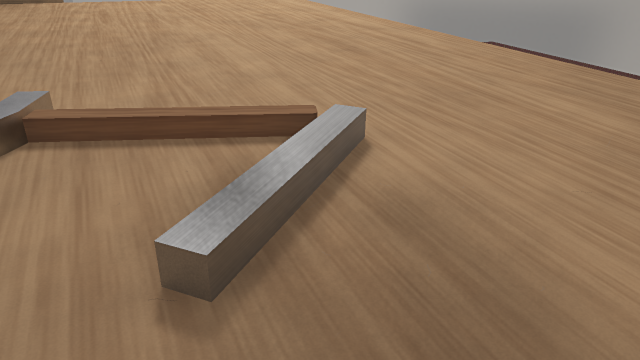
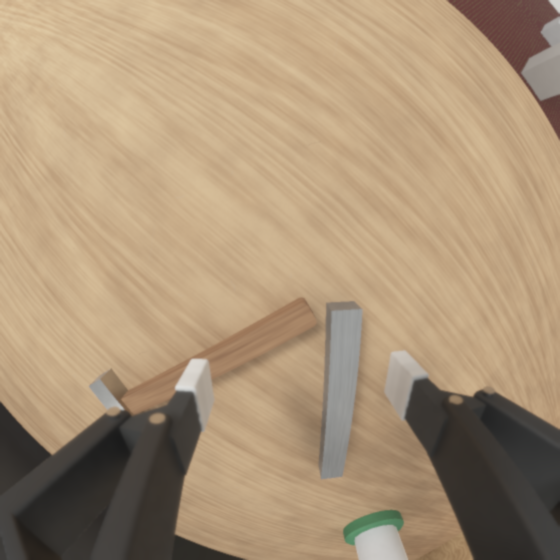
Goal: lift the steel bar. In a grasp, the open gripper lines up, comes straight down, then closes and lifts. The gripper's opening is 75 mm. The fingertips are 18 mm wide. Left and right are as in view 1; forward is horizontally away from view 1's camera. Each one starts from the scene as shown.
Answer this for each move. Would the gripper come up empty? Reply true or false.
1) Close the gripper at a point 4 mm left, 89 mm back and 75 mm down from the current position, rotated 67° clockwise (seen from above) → true
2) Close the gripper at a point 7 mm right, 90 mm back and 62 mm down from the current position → true
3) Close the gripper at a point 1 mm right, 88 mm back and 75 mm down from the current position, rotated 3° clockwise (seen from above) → false
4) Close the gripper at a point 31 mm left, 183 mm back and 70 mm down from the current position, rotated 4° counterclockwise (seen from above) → true
